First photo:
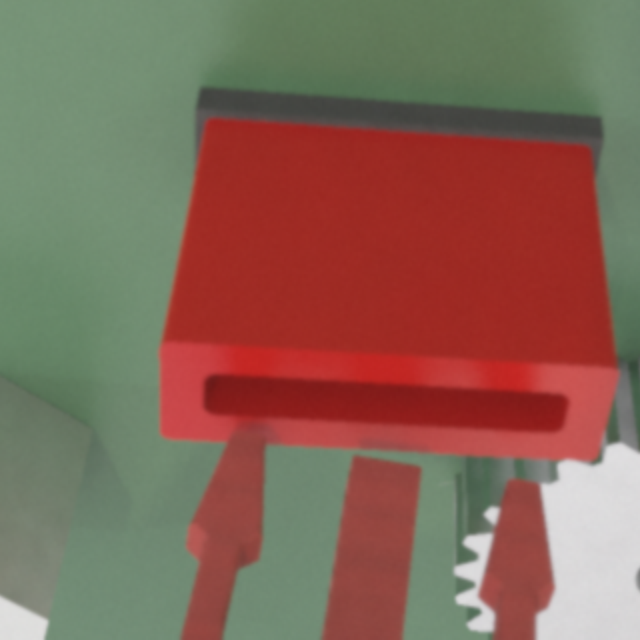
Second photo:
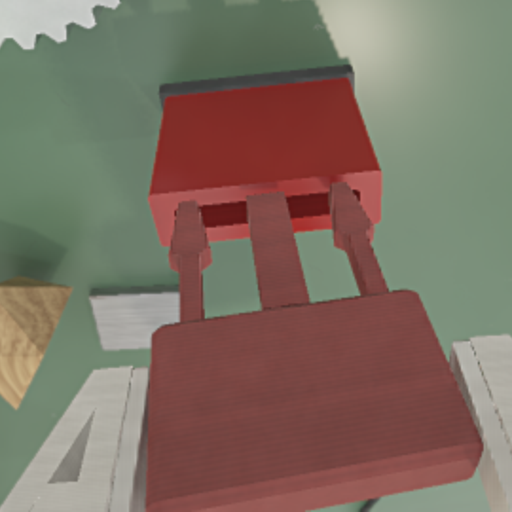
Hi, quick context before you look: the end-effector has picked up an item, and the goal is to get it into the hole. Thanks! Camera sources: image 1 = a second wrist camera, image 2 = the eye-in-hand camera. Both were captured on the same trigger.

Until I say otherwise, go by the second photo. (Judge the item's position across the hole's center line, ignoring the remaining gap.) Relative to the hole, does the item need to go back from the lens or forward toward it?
Back from the lens, 6 mm.
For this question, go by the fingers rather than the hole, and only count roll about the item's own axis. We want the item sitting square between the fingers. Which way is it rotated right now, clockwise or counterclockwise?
Right now it's rotated clockwise, by 4°.
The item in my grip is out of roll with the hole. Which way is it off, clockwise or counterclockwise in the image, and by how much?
Clockwise, by 4°.
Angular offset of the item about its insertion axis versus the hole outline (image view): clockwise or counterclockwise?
clockwise
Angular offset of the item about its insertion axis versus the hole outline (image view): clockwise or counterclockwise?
clockwise
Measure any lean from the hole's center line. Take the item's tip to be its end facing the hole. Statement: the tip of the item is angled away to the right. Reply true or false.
false
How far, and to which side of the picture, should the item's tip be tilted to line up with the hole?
5° to the right
